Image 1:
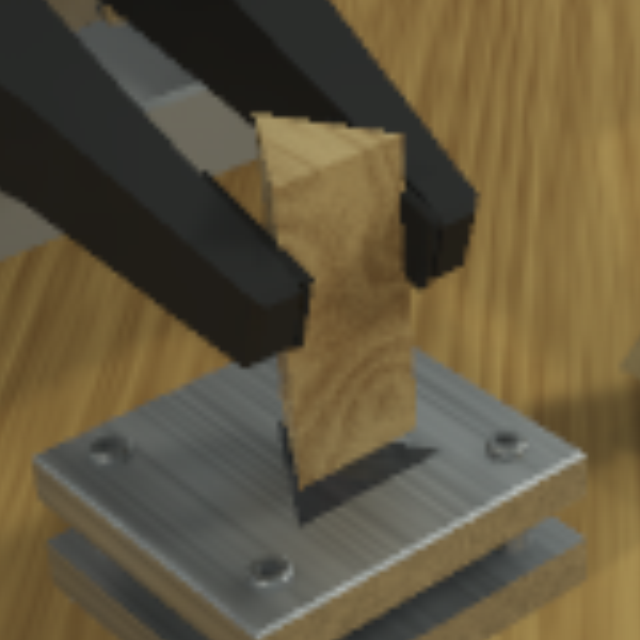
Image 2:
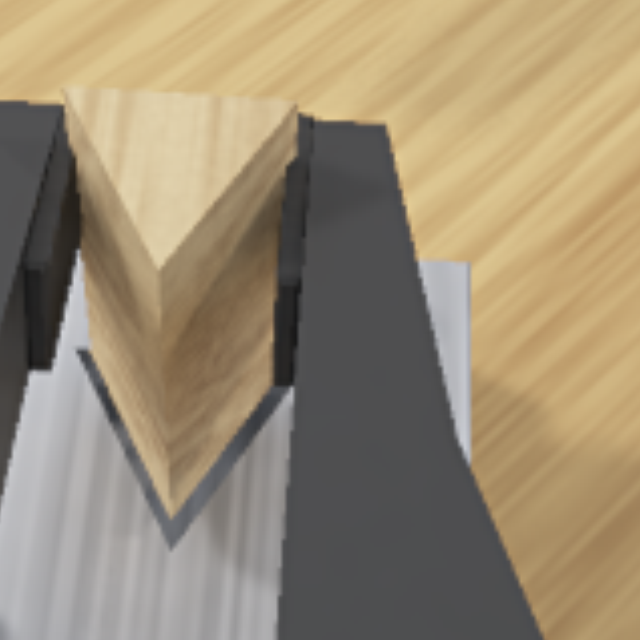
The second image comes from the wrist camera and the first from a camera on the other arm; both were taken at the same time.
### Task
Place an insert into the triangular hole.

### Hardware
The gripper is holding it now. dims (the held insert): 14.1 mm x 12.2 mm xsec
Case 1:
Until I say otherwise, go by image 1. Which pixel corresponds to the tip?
(333, 439)
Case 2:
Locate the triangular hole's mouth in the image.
(339, 465)
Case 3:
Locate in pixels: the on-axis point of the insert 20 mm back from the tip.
(318, 260)
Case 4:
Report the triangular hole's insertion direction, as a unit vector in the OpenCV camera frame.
[0.00, 0.83, 0.56]
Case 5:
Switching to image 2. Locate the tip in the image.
(183, 410)
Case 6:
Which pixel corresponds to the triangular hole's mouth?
(185, 417)
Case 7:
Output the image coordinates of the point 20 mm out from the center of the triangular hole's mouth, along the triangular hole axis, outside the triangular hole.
(180, 269)
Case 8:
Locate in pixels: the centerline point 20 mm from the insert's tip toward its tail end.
(177, 258)
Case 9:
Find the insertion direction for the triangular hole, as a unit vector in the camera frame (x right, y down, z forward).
[-0.05, 0.67, 0.74]
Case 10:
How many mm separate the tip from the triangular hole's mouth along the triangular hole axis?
2.6 mm
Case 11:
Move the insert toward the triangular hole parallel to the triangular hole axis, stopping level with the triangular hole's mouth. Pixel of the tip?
(183, 427)
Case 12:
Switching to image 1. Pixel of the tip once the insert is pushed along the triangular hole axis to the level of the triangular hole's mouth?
(335, 461)
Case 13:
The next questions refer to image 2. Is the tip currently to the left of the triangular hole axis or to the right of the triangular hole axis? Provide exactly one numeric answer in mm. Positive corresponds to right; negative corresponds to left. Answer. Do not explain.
-0.2
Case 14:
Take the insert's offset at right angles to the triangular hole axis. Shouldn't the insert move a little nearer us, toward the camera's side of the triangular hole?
No
